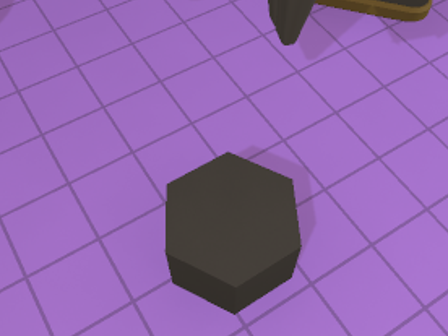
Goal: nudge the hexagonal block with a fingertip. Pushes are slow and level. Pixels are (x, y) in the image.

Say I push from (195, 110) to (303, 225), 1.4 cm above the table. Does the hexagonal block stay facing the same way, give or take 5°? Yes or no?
No
